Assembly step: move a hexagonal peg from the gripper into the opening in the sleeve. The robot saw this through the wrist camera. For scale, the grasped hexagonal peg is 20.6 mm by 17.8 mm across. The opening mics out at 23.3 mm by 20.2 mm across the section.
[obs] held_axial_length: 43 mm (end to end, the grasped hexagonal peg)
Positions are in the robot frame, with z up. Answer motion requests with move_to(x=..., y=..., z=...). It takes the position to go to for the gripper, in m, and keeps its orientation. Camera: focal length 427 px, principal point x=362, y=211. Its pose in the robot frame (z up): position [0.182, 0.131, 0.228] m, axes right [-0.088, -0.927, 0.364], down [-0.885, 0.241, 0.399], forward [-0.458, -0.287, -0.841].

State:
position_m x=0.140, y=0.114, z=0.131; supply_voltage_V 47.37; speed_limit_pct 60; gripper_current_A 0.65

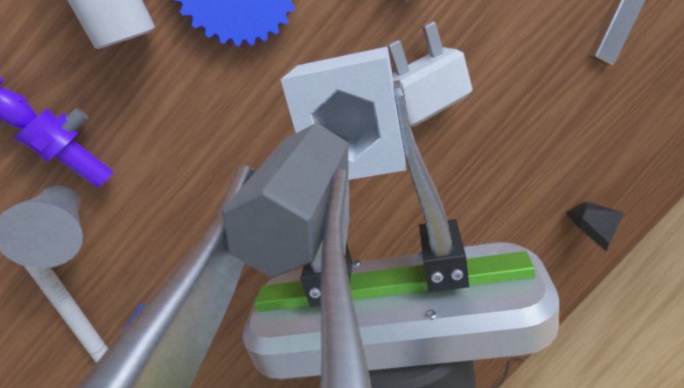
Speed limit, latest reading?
60%
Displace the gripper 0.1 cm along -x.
move_to(x=0.139, y=0.114, z=0.131)
